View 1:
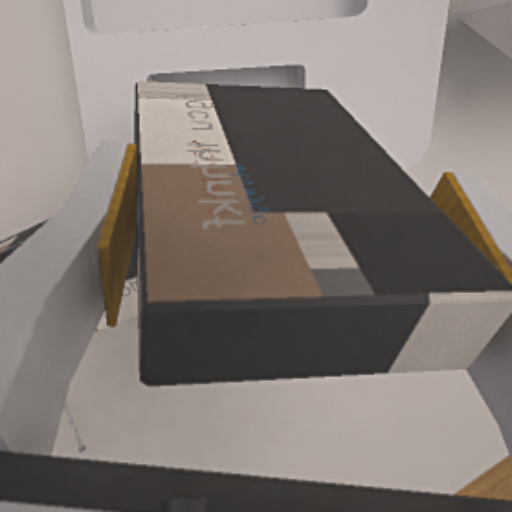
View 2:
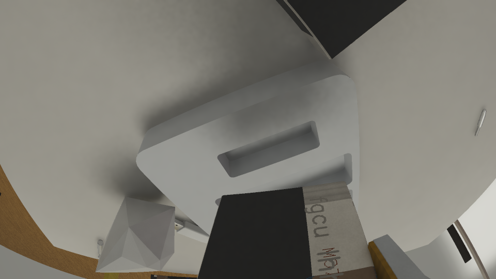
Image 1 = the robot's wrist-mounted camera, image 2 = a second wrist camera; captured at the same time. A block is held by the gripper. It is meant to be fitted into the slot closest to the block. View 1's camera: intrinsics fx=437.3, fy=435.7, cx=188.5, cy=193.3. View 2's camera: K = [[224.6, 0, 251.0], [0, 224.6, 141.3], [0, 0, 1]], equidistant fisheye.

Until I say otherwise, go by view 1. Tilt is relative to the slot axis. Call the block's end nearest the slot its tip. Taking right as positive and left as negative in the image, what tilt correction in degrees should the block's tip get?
9°
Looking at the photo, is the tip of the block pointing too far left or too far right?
It's pointing too far left.
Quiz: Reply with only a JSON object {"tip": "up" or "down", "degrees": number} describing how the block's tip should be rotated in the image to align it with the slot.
{"tip": "down", "degrees": 14}
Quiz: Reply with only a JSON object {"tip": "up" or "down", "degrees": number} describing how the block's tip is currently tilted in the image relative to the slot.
{"tip": "up", "degrees": 14}
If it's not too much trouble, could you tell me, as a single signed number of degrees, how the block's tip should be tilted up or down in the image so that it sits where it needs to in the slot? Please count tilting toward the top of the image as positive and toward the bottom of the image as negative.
-14°
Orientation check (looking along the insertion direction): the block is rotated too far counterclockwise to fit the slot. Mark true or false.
False
